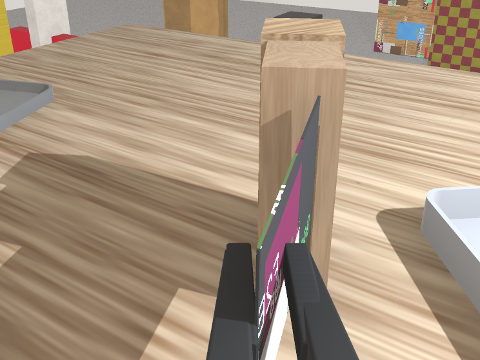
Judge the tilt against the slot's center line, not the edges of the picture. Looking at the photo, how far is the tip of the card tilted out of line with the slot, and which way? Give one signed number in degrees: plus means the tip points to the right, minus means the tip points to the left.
10°
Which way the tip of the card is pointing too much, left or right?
It points too much to the right.
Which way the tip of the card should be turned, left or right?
It should be turned to the left.
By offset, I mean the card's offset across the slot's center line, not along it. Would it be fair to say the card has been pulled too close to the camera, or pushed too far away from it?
pulled
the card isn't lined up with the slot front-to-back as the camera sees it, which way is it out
forward, toward the camera
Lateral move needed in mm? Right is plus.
-1.7 mm
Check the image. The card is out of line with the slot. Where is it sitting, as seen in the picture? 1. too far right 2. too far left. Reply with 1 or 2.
1
